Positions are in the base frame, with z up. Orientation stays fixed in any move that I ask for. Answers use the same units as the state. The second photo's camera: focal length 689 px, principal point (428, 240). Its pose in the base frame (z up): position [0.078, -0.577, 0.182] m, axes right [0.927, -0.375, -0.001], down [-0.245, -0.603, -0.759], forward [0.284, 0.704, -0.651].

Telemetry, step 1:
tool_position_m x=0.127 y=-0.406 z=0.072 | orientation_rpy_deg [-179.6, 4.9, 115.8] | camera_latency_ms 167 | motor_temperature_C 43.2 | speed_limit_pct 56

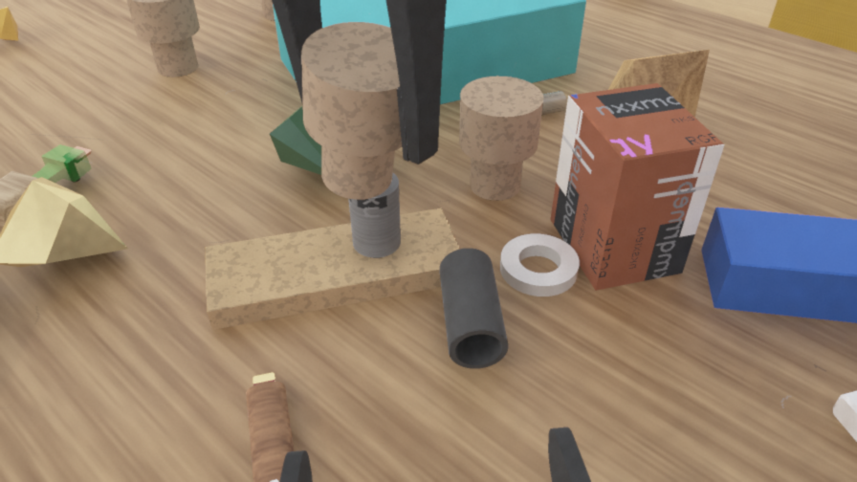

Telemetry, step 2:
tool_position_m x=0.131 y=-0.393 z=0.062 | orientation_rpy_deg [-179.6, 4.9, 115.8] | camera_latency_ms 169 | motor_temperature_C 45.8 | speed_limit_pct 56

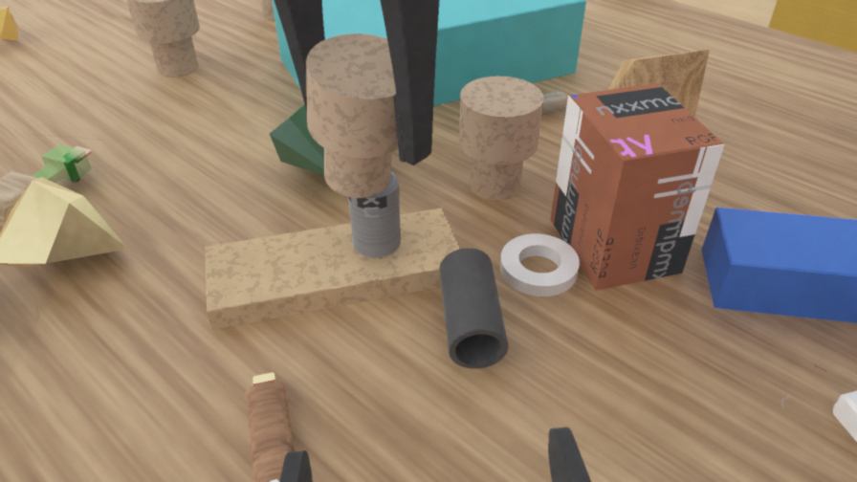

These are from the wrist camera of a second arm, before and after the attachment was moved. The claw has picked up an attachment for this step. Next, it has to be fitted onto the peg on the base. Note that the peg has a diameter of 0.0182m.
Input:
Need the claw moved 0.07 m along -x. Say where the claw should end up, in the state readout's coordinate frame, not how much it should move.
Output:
x=0.061 y=-0.393 z=0.062
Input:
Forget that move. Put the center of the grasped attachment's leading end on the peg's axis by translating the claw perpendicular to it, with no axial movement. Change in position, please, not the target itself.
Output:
x=0.006 y=0.000 z=0.000
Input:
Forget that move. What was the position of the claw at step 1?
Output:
x=0.127 y=-0.406 z=0.072
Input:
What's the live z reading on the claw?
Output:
0.062
